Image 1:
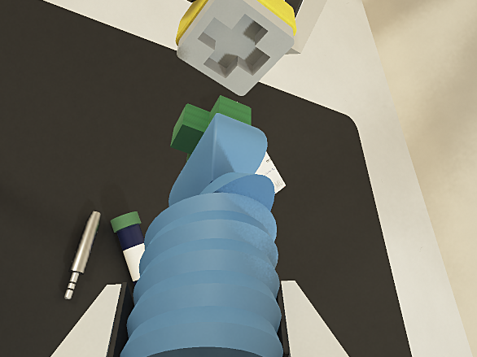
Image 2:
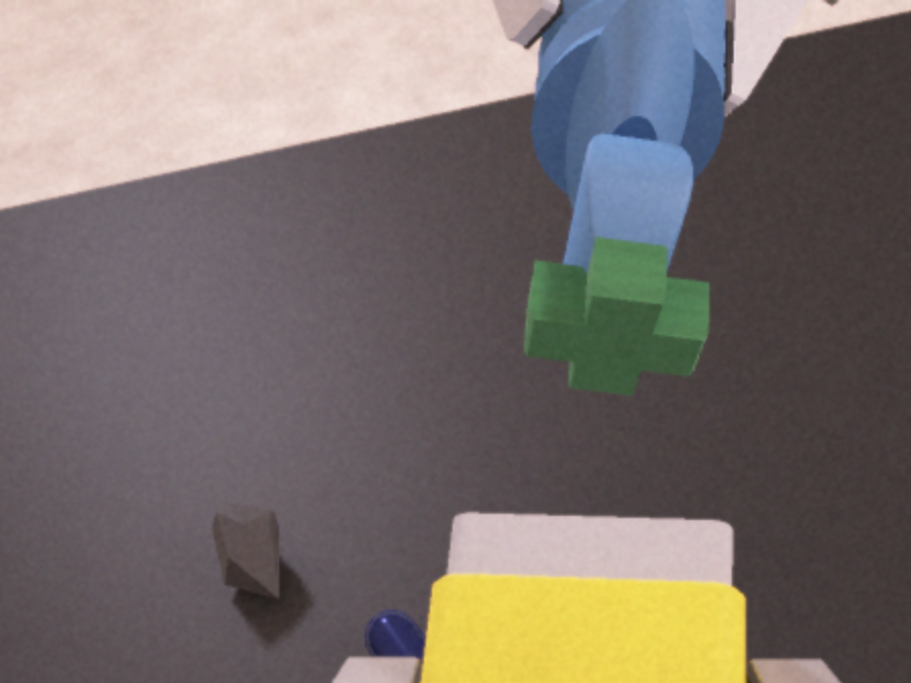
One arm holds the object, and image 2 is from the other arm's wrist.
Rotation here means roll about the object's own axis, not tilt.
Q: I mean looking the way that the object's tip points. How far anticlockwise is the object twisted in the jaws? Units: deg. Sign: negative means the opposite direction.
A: -26
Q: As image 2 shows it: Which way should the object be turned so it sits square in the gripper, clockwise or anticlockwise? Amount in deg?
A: 26 deg clockwise
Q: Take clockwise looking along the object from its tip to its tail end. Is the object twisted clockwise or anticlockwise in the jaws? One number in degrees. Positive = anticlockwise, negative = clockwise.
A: 26
